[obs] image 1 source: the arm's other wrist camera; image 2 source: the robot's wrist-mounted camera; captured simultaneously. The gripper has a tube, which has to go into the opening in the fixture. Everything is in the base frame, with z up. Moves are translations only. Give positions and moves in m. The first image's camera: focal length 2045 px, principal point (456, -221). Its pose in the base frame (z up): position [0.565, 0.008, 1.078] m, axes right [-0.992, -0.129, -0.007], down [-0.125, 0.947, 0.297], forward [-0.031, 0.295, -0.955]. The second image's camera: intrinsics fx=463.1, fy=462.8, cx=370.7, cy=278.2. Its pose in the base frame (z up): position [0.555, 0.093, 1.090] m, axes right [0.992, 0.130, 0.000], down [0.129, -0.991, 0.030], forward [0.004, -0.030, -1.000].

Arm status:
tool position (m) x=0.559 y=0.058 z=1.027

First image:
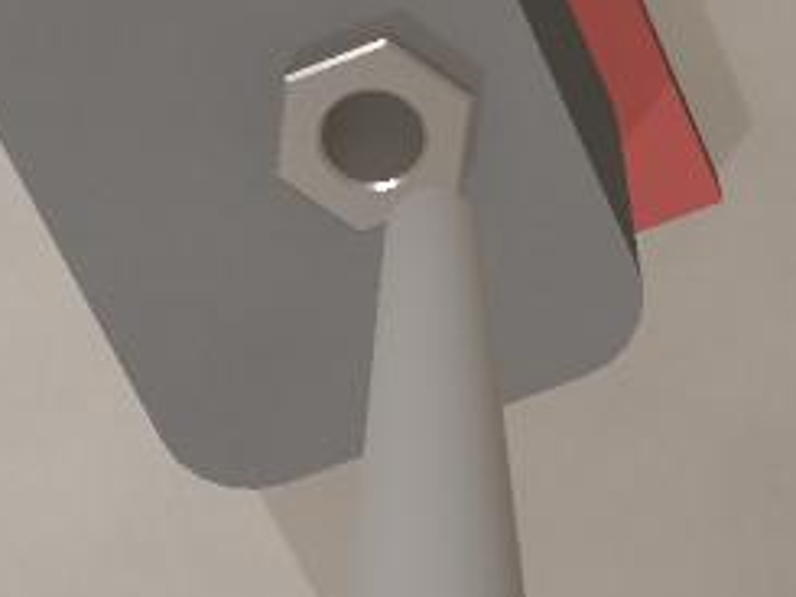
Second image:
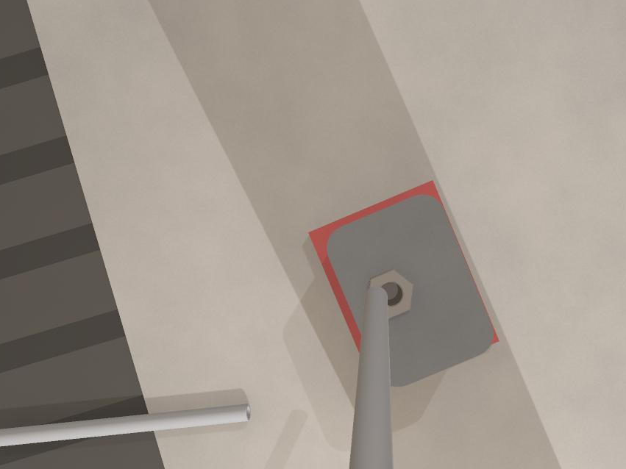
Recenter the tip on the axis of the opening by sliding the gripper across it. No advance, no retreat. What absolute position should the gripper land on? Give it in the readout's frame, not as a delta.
x=0.564 y=0.059 z=1.027
